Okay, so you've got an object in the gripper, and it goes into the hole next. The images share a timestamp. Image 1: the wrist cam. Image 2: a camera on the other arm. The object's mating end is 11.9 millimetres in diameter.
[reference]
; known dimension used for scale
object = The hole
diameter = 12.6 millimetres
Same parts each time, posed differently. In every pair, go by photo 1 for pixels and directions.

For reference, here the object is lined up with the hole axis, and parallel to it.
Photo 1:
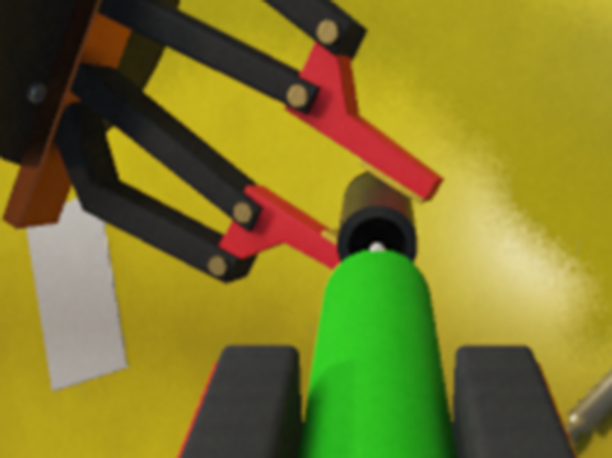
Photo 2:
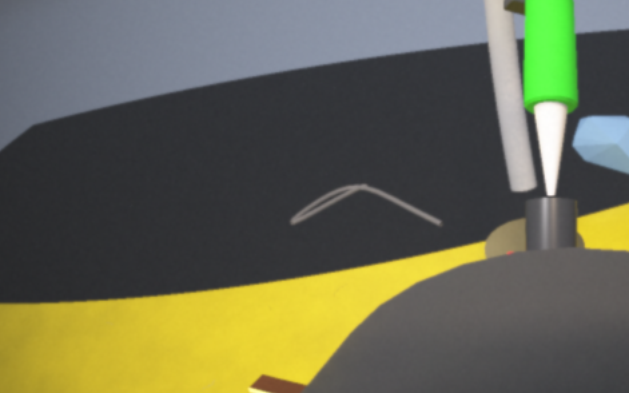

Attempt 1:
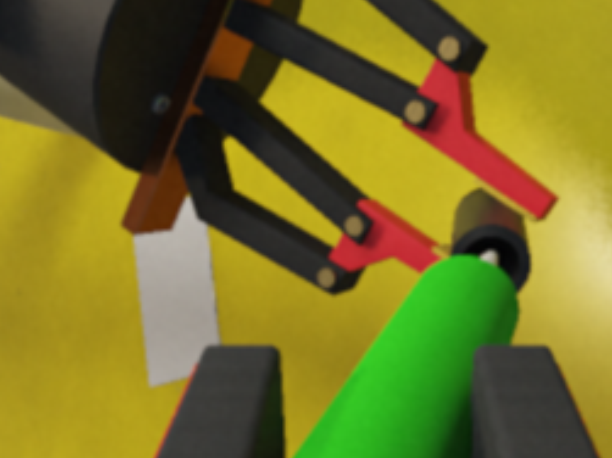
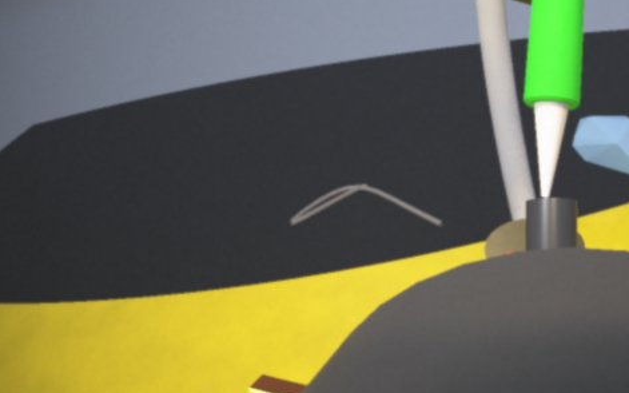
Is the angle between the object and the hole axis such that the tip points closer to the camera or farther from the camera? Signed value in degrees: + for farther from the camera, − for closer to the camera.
1
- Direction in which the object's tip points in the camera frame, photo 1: [0.26, -0.44, 0.86]

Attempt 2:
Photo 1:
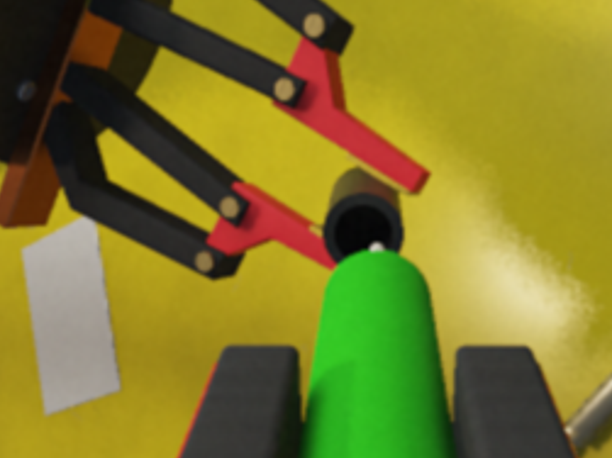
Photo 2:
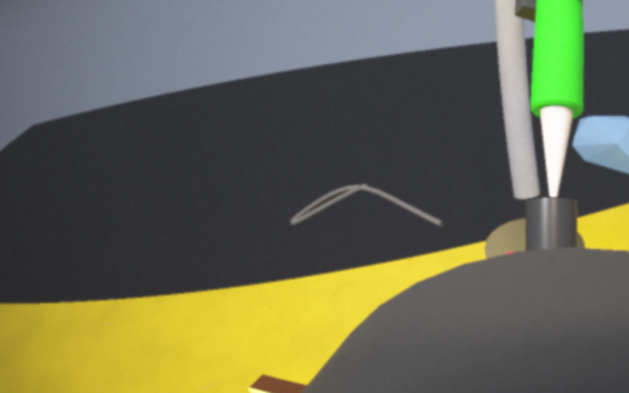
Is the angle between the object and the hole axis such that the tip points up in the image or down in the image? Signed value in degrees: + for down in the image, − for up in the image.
-3
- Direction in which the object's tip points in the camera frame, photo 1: [0.00, -0.46, 0.89]

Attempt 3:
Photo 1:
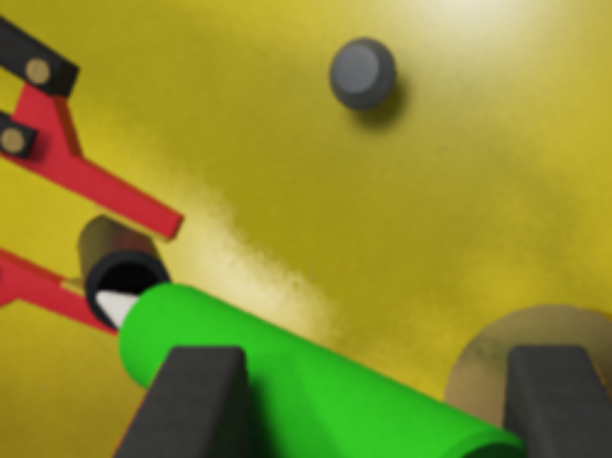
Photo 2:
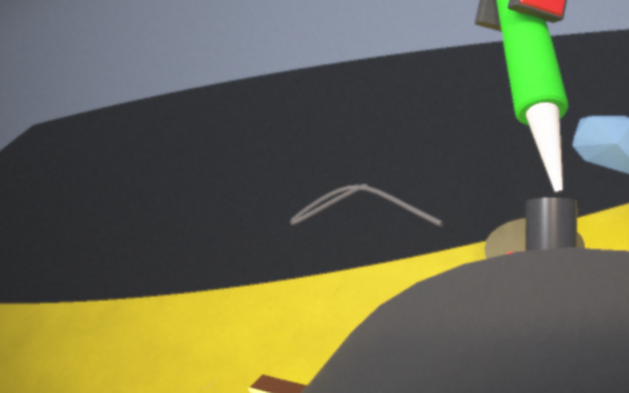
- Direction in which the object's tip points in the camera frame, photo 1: [-0.60, -0.31, 0.74]
